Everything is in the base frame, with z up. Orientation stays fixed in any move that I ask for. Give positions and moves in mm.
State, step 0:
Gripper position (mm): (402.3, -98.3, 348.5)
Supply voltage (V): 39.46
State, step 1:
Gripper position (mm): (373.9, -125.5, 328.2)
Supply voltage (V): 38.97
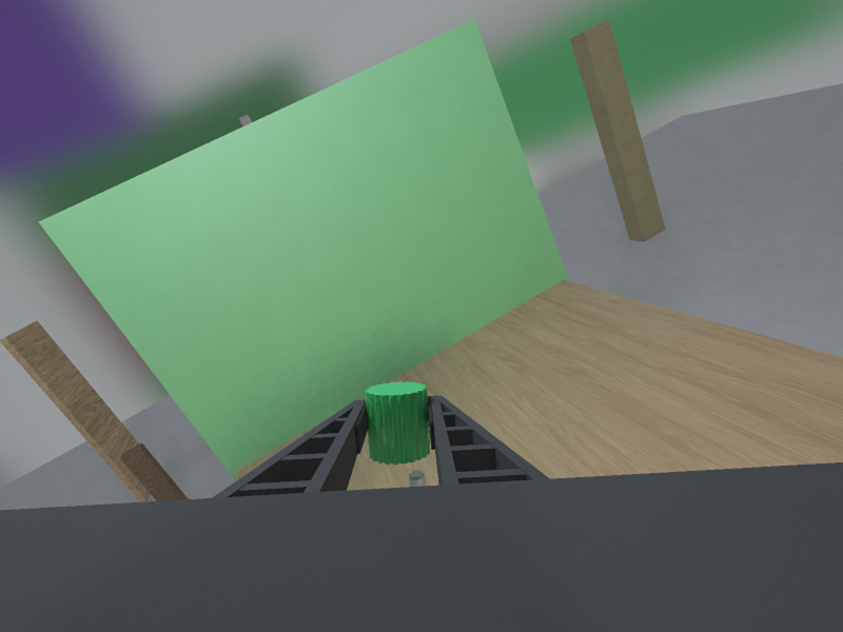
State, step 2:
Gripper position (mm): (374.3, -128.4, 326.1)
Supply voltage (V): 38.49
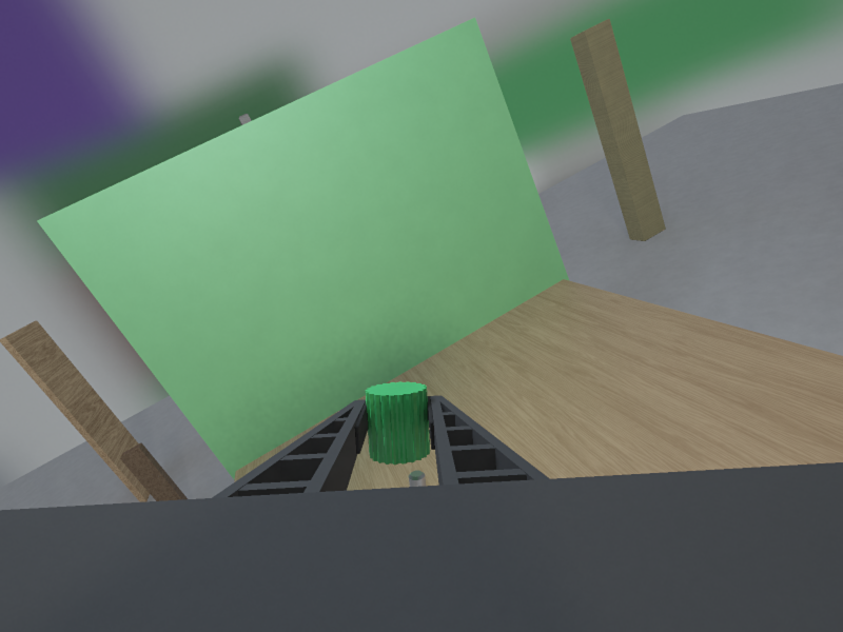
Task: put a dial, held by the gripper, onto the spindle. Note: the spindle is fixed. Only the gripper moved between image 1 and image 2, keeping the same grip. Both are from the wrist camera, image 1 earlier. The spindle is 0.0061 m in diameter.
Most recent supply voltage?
38.49 V

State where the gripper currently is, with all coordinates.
(374.3, -128.4, 326.1)
